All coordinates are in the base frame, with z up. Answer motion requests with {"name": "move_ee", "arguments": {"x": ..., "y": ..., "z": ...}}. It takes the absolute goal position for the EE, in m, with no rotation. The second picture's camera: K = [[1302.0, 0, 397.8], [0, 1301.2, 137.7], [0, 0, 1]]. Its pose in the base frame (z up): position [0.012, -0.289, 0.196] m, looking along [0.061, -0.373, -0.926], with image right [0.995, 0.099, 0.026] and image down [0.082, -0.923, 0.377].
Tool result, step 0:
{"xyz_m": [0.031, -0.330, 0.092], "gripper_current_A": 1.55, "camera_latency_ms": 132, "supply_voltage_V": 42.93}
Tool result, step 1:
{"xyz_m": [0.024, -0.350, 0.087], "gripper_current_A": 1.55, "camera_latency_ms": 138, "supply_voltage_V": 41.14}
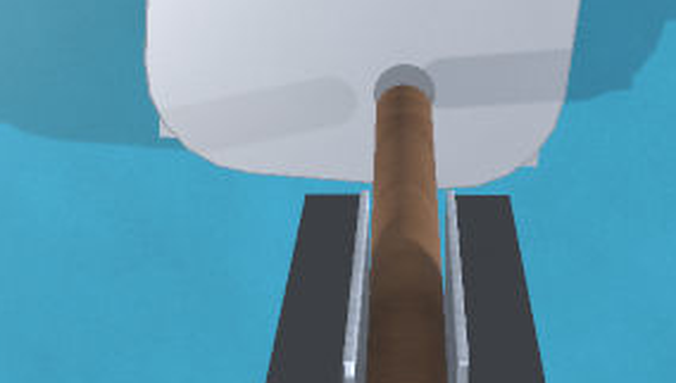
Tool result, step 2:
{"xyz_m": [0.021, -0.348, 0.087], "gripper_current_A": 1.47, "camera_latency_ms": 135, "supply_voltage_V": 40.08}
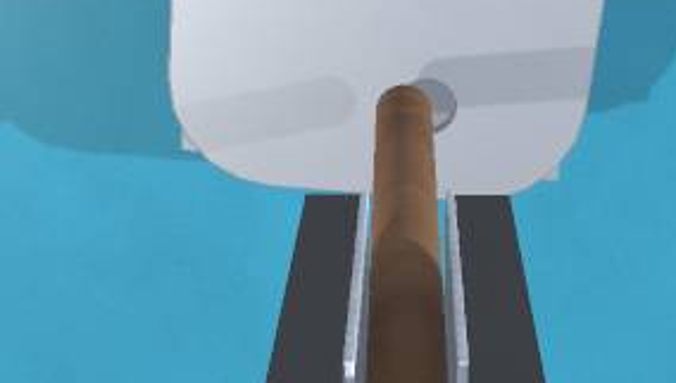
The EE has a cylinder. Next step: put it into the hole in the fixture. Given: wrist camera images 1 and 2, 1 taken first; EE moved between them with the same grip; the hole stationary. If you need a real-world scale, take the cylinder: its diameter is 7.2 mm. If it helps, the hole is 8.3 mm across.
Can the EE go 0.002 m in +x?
{"name": "move_ee", "arguments": {"x": 0.023, "y": -0.348, "z": 0.087}}
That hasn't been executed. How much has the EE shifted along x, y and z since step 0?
[-0.010, -0.018, -0.005]
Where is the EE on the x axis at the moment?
0.021 m
